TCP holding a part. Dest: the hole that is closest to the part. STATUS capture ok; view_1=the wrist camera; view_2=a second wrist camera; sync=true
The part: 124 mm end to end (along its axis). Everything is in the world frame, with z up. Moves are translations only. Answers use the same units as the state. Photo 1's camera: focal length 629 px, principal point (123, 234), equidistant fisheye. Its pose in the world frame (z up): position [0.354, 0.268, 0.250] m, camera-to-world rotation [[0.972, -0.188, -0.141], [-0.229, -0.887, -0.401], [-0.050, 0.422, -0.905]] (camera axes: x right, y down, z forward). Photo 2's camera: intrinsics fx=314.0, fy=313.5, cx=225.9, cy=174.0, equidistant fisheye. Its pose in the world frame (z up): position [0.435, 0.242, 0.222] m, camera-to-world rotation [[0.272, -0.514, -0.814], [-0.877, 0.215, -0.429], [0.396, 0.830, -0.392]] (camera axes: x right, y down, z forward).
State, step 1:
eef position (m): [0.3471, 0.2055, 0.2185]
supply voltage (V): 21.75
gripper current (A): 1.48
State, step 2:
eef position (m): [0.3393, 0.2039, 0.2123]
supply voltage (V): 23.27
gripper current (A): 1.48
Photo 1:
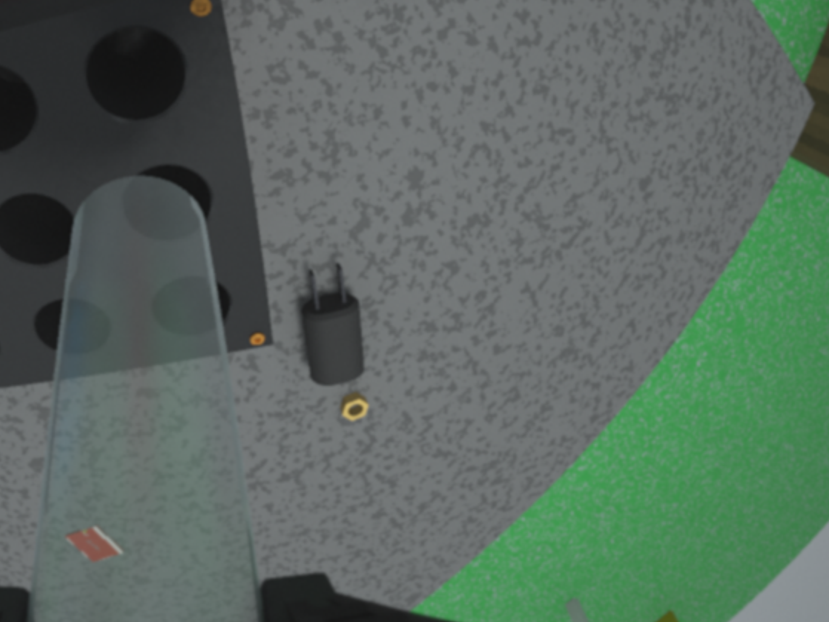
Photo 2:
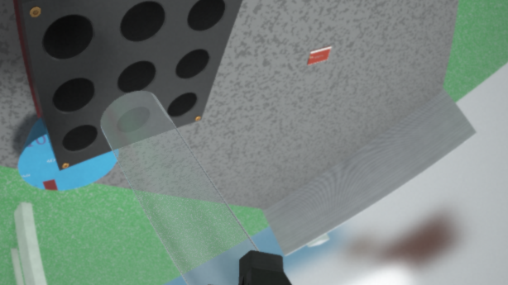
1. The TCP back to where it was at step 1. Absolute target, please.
[0.3471, 0.2055, 0.2185]

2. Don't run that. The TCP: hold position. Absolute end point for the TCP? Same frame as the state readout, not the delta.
[0.3393, 0.2039, 0.2123]

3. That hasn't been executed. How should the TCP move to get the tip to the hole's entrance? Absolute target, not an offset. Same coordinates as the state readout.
[0.3414, 0.2236, 0.1576]
